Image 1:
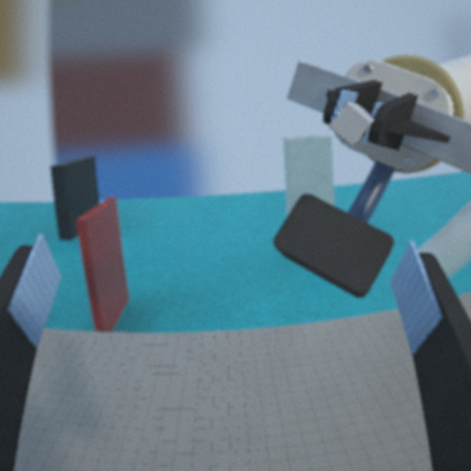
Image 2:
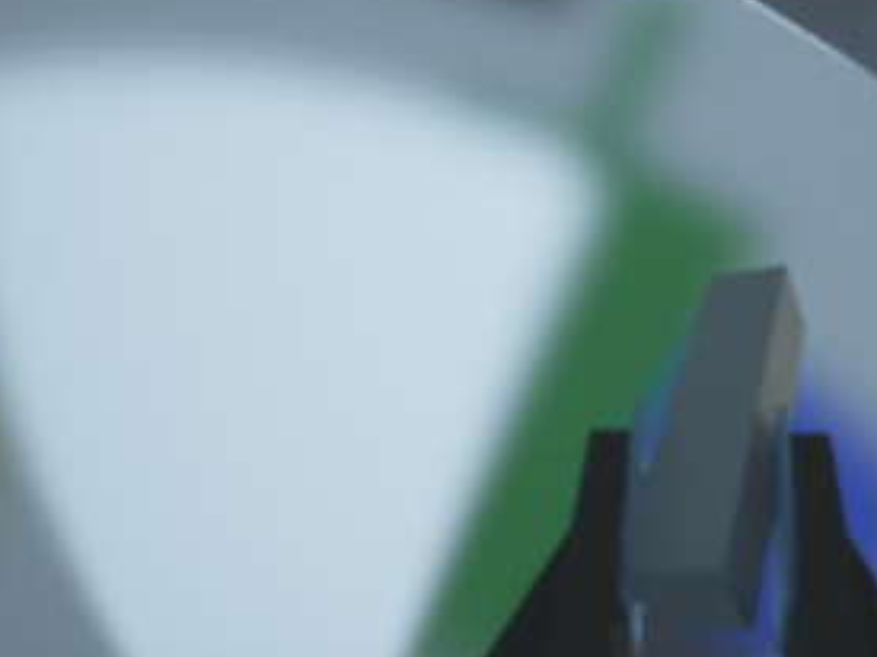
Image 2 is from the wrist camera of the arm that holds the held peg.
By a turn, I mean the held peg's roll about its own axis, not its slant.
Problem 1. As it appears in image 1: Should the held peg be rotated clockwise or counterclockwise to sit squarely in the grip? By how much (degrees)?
Counterclockwise, 18°
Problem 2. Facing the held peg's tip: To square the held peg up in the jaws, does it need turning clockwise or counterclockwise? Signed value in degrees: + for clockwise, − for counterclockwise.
-18
